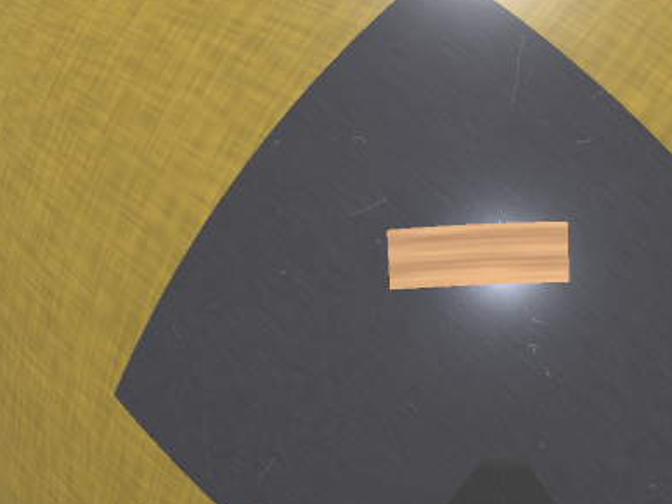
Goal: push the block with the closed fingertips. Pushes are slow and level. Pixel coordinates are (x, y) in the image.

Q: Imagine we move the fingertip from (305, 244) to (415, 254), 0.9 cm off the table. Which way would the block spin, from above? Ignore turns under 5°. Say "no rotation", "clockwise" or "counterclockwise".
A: no rotation
